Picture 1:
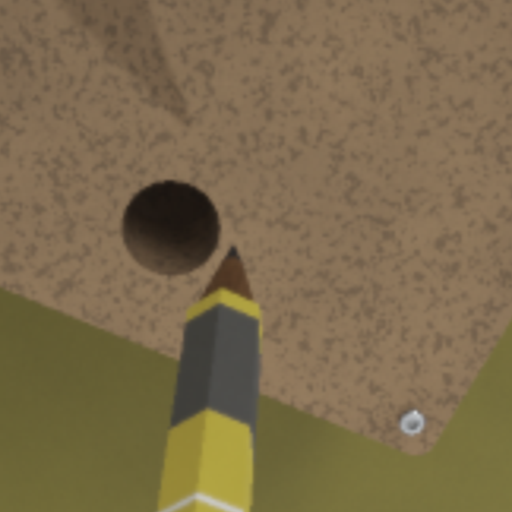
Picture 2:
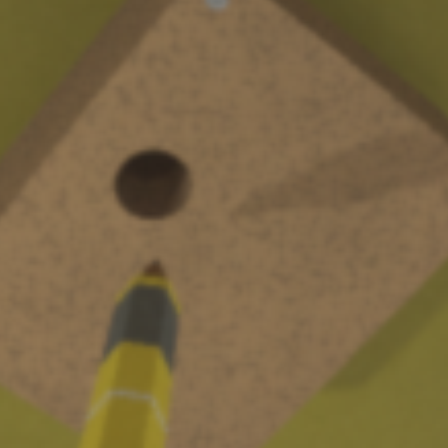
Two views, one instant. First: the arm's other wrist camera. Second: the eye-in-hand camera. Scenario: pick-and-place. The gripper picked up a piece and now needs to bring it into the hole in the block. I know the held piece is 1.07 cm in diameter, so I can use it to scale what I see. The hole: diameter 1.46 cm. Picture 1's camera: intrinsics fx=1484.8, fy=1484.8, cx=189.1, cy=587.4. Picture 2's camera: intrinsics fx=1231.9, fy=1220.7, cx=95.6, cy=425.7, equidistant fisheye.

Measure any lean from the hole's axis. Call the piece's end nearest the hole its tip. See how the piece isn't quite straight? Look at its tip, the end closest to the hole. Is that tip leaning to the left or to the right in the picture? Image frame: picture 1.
Right
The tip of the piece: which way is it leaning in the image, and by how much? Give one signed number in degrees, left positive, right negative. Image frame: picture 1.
-5°
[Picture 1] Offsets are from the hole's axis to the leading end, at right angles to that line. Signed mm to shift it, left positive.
8.9 mm
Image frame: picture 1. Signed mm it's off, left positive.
-8.9 mm
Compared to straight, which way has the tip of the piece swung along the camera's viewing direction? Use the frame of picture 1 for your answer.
Toward the camera
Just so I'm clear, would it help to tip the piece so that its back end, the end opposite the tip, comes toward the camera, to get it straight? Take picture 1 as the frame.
Yes
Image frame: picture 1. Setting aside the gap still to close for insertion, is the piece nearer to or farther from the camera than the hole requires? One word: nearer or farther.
nearer
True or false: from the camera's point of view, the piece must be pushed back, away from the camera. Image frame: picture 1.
True
